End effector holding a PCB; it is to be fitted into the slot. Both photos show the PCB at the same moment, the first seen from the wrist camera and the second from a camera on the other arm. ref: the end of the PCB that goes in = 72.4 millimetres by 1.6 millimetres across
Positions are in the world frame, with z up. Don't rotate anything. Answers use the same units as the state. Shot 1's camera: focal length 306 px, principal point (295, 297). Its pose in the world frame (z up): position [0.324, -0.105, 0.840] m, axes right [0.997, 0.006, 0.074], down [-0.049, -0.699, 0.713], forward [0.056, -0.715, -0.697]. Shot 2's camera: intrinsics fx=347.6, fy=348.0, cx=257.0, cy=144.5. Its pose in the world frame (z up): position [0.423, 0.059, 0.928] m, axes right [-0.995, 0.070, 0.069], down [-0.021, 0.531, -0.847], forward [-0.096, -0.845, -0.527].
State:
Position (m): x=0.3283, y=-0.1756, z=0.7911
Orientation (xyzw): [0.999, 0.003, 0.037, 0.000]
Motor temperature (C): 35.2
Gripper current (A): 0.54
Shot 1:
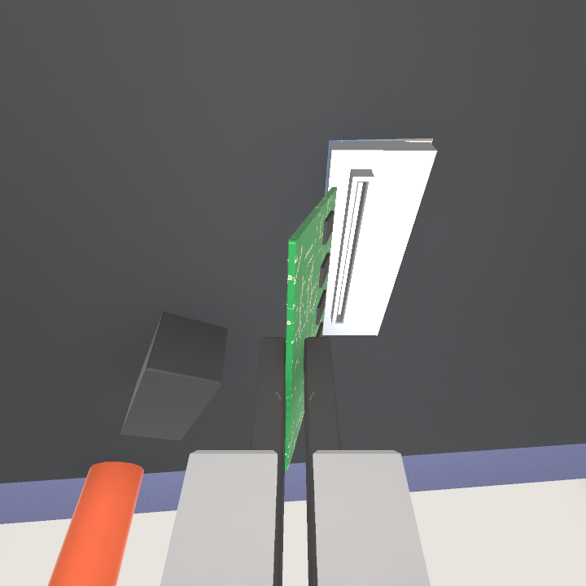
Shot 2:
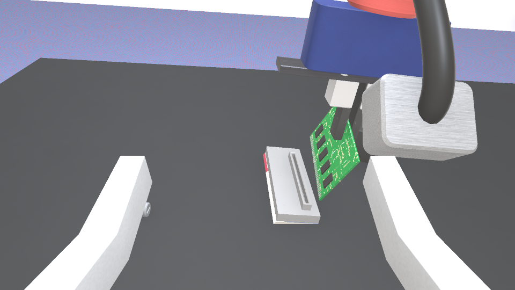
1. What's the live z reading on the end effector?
0.7911
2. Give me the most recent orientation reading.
[0.999, 0.003, 0.037, 0.000]
